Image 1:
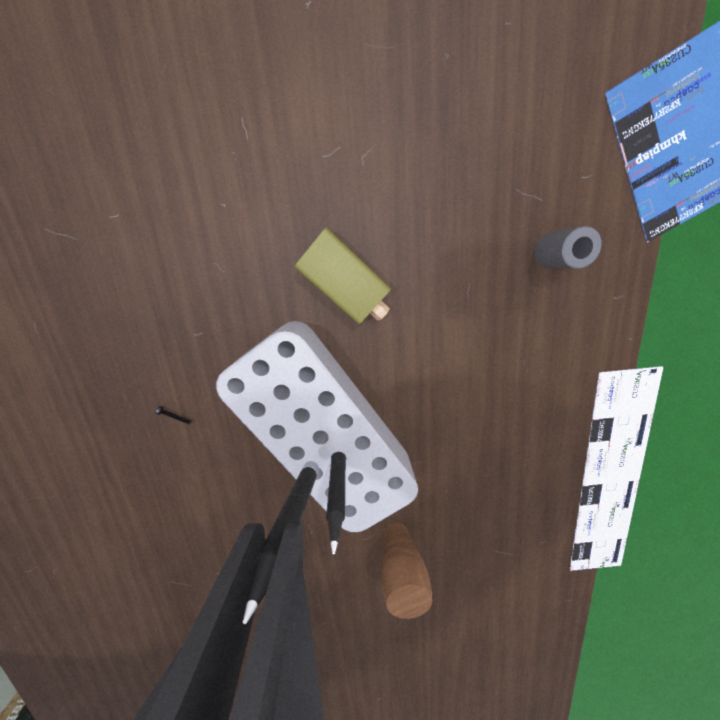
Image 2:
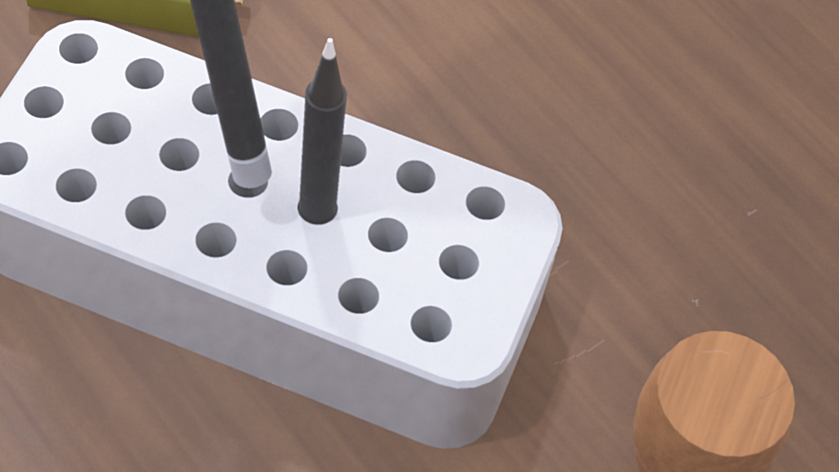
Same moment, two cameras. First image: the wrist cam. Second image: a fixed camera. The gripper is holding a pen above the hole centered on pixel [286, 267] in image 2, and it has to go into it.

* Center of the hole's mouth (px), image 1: x=315, y=473
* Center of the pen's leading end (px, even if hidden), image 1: x=311, y=468
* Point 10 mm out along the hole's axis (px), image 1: x=313, y=485
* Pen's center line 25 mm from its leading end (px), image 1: x=302, y=489
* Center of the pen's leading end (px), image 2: x=253, y=177
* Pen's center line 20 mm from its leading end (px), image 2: x=237, y=108
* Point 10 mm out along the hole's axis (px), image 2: x=288, y=244
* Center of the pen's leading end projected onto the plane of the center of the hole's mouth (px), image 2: x=252, y=216
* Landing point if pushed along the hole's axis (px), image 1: x=314, y=450
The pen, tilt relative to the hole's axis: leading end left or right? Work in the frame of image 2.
Right
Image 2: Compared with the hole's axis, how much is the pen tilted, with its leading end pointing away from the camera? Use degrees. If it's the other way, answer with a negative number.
-12
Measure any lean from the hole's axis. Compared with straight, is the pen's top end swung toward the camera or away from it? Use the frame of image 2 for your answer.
The top end is swung away from the camera.
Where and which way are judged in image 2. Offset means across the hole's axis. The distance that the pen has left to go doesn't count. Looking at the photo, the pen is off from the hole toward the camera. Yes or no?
No
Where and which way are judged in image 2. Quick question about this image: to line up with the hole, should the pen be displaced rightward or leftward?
It should be displaced rightward.
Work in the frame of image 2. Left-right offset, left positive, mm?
7.9 mm
